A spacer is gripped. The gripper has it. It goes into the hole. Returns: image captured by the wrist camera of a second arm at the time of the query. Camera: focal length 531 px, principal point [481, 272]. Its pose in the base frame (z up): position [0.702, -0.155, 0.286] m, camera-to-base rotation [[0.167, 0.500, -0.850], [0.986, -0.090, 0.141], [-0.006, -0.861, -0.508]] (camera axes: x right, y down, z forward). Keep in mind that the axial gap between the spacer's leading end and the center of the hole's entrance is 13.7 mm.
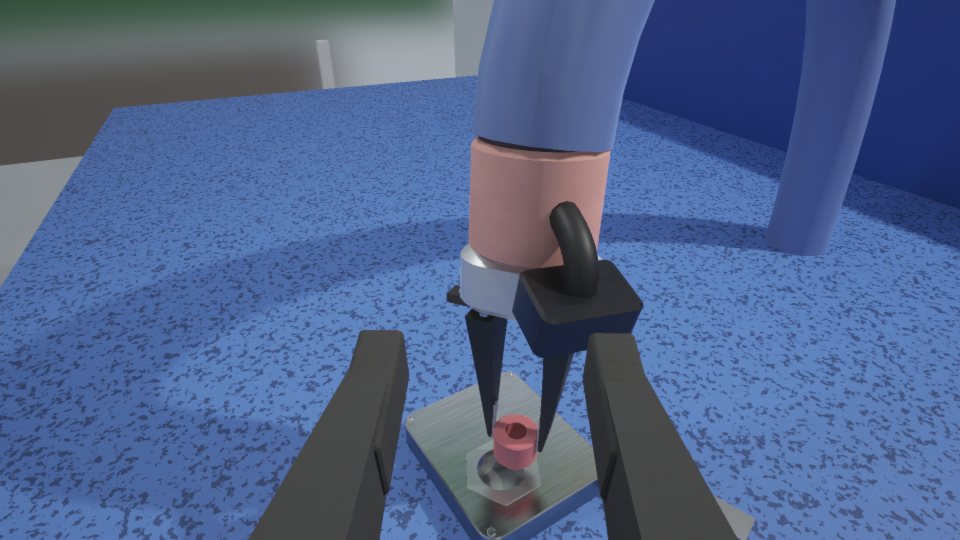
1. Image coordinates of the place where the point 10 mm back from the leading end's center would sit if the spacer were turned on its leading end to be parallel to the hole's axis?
[515, 438]
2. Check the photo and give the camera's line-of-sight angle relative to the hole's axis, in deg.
39.3
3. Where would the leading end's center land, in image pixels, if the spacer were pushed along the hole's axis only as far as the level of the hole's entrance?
[514, 466]
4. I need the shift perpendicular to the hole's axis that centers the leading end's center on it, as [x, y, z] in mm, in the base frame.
[0.3, -7.7, 0.0]
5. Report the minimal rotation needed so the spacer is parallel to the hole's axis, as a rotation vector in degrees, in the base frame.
[0, -3, 0]
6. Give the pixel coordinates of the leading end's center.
[515, 450]
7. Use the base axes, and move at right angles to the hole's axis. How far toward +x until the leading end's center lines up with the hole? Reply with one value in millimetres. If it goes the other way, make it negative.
0.3
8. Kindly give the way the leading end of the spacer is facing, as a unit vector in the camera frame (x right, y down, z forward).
[0.00, 0.84, 0.54]
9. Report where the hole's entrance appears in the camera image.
[502, 468]
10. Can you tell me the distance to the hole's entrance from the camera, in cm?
34.5 cm
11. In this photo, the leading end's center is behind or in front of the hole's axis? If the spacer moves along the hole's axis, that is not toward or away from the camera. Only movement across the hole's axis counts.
behind
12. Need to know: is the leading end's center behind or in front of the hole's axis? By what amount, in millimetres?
2.1 mm behind
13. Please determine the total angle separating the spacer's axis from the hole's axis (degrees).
2.5
